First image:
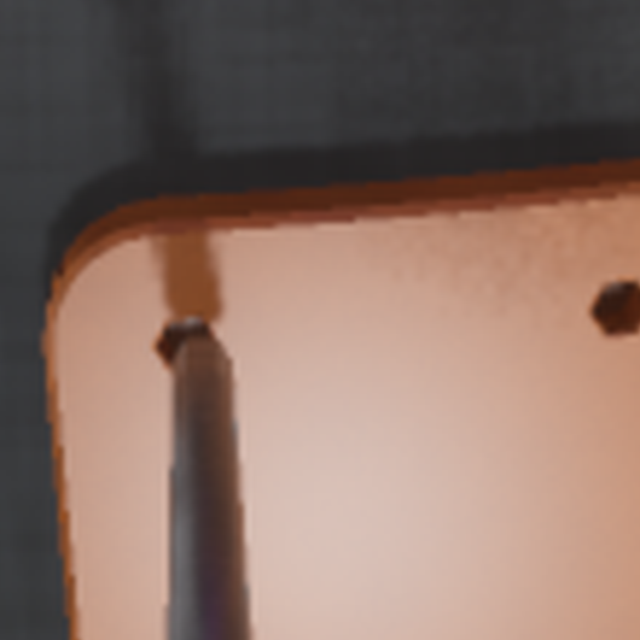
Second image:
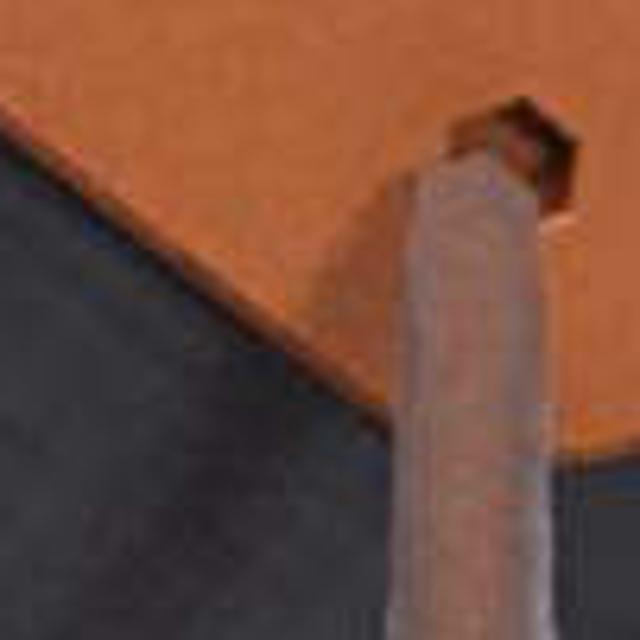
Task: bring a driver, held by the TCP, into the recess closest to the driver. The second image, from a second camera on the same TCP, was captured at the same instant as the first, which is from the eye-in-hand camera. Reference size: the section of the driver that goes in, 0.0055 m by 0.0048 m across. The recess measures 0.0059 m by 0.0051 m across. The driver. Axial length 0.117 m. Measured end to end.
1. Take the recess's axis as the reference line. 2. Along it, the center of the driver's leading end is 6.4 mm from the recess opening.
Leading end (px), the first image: (202, 360)
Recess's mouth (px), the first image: (186, 345)
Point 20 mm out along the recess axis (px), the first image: (186, 419)
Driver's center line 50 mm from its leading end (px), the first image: (208, 597)
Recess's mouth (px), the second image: (510, 171)
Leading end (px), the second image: (472, 213)
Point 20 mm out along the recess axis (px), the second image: (513, 347)
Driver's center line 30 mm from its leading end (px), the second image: (470, 503)
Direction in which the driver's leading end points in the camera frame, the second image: [0.00, -0.21, 0.98]
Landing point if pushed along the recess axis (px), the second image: (472, 160)
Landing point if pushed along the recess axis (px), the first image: (202, 338)
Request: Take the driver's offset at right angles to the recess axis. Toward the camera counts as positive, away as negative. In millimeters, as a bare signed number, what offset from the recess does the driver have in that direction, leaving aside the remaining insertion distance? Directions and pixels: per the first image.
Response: 0.7
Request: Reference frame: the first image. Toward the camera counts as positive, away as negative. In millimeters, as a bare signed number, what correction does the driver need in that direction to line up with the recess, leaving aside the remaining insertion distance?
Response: -0.7
